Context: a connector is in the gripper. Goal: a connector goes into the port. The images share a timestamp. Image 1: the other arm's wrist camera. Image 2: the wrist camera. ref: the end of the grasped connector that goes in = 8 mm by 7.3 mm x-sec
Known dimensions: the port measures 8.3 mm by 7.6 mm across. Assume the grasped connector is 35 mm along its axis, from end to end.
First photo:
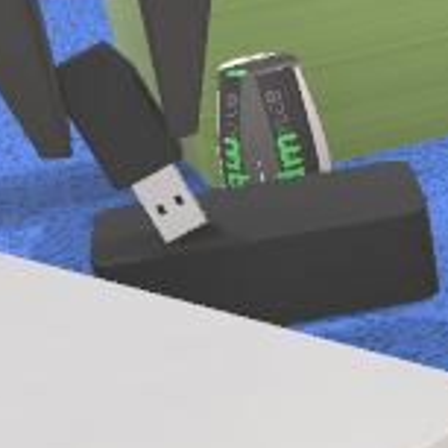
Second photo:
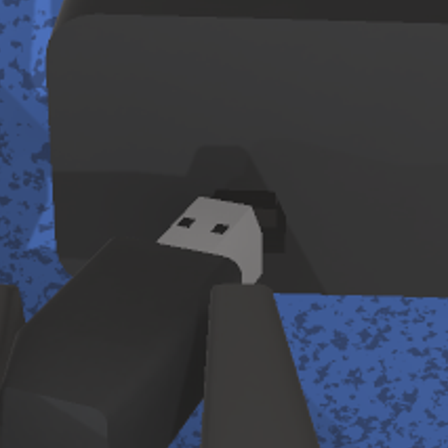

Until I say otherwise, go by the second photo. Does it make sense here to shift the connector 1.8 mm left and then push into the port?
Not yet. That move goes the wrong way. Swing the connector's rear end 20° right and 6° farther from the camera, pivoting on its tip. Shift the connector 1.8 mm right. Then guide it straight in.
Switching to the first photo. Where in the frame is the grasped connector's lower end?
(186, 228)
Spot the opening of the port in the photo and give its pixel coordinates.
(198, 233)
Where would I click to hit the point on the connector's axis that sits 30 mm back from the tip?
(95, 79)
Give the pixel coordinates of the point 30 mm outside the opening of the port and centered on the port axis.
(163, 71)
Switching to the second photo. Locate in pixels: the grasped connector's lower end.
(225, 232)
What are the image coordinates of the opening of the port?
(244, 221)
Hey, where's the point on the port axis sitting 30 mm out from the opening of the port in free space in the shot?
(228, 437)
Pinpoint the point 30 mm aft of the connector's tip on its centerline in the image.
(83, 400)
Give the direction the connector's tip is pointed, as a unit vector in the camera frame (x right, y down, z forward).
[0.33, -0.28, 0.90]
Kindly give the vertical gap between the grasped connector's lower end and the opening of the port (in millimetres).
1.5 mm
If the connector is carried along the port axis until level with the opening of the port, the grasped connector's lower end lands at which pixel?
(226, 224)
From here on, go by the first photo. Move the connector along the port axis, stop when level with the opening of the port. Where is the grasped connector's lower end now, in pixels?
(188, 236)
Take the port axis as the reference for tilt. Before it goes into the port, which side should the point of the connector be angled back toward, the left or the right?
It should be angled back toward the left.
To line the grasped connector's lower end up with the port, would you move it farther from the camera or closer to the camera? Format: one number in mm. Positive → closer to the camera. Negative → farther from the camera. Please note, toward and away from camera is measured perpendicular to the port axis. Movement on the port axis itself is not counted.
-0.3
